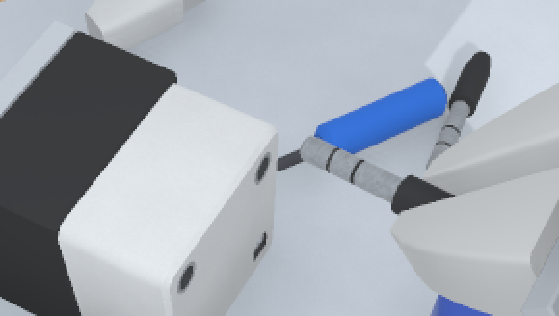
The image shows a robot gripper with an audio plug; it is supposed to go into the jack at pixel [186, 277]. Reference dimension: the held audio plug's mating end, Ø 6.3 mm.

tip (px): (305,146)
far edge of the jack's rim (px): (190,278)
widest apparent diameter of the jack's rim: 26 px
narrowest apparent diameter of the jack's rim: 9 px
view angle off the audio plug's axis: 61°
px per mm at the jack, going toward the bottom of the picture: 4.0
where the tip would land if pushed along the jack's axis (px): (268,130)
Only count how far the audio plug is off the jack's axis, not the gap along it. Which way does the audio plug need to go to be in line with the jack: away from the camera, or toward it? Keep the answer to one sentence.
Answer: It needs to go toward the camera.
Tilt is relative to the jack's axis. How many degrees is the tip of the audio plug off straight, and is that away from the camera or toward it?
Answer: 13°, away from the camera
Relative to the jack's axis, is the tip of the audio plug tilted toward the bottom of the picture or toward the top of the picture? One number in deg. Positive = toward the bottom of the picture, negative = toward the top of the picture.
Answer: -3
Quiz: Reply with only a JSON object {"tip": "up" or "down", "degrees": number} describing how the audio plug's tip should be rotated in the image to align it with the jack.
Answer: {"tip": "down", "degrees": 3}
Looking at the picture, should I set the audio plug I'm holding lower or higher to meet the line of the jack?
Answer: lower
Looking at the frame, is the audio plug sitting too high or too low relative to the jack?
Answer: Too high
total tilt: 13°
